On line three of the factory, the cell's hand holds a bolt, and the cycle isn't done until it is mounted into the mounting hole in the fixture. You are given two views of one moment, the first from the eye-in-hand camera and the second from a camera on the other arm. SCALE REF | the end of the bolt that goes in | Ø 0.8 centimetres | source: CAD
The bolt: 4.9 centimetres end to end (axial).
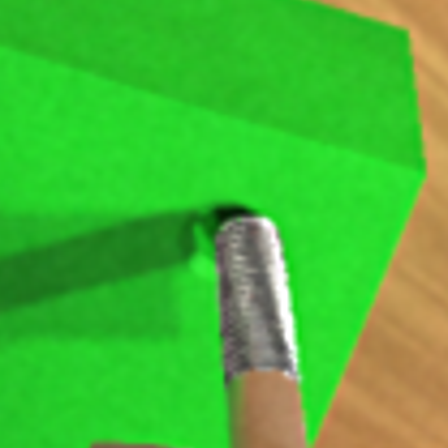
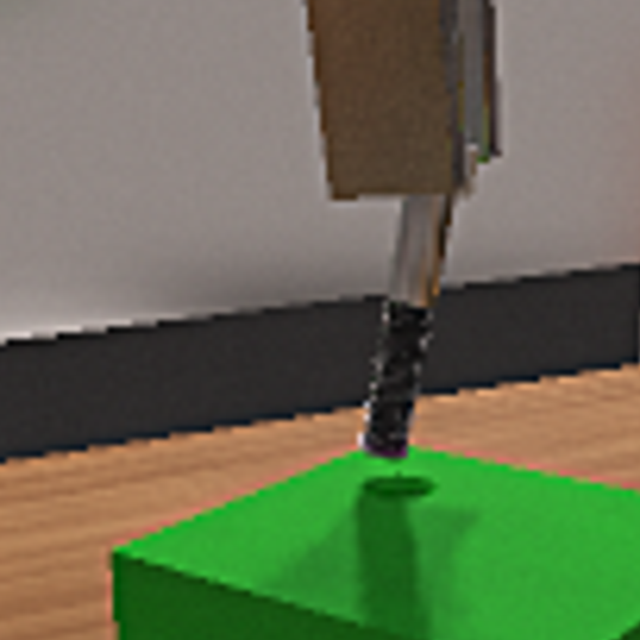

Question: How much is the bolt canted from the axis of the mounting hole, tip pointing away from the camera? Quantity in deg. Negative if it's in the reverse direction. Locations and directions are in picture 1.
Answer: -6.7

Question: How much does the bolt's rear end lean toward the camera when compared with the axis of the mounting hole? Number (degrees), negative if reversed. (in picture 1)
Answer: -6.7

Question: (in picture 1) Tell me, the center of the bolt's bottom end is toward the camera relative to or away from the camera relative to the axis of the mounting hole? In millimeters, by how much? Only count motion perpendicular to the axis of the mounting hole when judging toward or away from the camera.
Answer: Toward, 4 mm

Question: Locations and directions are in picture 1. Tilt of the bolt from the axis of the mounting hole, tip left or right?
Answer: Left

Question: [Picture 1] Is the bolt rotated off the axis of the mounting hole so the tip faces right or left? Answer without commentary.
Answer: Left

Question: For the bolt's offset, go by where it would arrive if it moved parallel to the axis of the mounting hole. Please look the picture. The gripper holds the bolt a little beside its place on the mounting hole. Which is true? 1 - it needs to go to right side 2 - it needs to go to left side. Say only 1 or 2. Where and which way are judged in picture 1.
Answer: 2

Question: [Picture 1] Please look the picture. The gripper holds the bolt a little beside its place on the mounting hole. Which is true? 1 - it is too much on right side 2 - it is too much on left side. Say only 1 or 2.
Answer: 1

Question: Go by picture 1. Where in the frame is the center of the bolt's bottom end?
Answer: (248, 240)

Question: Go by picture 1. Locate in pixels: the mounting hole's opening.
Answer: (228, 244)

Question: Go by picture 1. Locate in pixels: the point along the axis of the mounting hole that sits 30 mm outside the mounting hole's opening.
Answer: (204, 402)

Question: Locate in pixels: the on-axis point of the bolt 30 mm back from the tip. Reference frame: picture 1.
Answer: (266, 433)

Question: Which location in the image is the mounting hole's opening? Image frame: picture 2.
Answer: (398, 487)

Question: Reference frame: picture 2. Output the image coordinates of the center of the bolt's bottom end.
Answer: (383, 454)

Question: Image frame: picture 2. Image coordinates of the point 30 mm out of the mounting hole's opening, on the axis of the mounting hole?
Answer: (400, 299)

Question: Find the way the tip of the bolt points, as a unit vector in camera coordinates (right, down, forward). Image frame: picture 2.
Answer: [-0.14, 0.94, 0.31]

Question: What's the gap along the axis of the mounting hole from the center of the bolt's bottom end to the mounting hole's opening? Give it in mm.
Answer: 4 mm

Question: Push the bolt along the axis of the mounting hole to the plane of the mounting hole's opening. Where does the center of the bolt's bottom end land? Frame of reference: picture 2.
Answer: (383, 479)

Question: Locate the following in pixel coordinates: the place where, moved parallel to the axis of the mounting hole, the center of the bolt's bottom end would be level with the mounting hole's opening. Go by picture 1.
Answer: (250, 221)

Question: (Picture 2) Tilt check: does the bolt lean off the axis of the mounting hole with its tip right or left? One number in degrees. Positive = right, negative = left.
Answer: -9.5

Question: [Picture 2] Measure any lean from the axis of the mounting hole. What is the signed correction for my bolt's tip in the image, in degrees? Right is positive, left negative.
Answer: 9.5°
